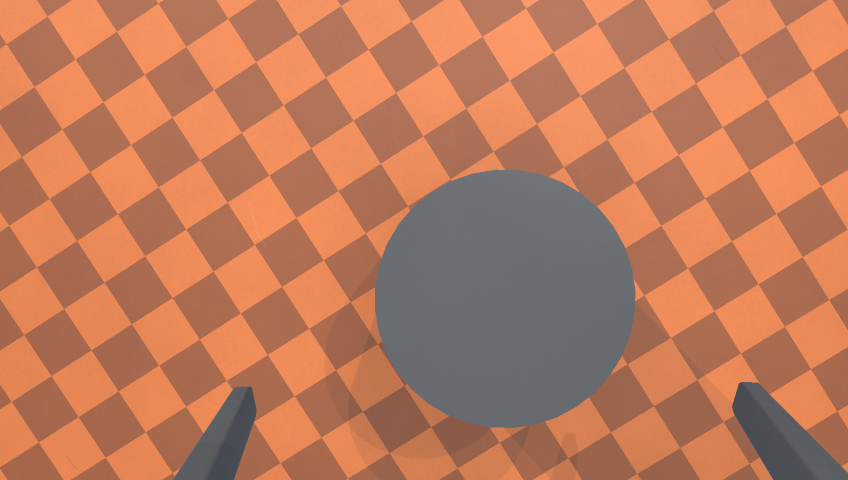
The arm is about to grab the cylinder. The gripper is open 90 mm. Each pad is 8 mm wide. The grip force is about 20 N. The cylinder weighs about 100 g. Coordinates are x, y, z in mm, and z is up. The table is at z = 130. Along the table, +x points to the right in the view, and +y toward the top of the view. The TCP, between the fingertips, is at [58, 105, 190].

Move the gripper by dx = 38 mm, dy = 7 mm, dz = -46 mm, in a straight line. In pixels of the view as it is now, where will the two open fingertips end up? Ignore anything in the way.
[450, 316] and [792, 313]

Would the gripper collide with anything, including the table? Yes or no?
Yes

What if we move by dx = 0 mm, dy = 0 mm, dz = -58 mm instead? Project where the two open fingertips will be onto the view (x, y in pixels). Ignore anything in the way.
[318, 333] and [629, 330]

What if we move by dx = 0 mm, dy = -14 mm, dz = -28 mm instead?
[292, 418] and [671, 416]

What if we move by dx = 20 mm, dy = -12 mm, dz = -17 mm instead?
[369, 426] and [786, 423]

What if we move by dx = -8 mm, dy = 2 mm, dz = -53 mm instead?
[285, 328] and [605, 325]

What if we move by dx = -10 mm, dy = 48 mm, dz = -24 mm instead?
[240, 155] and [638, 148]
